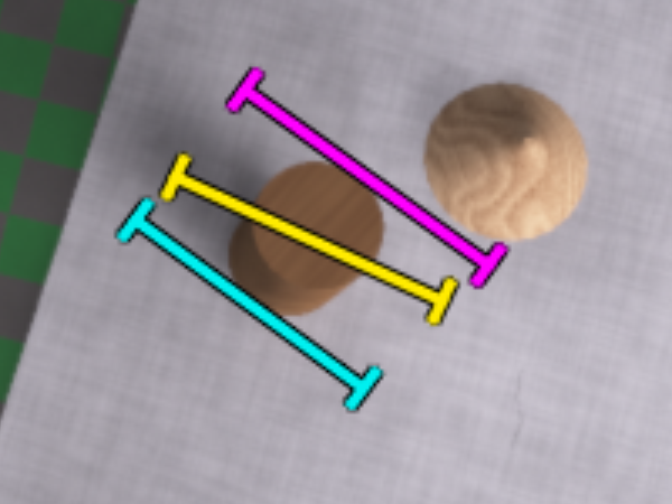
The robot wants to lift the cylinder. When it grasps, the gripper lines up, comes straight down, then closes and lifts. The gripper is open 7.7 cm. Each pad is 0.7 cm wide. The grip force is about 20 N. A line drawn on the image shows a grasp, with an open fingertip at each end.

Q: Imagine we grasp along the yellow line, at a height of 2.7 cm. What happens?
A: It's held firmly, and lifts cleanly.
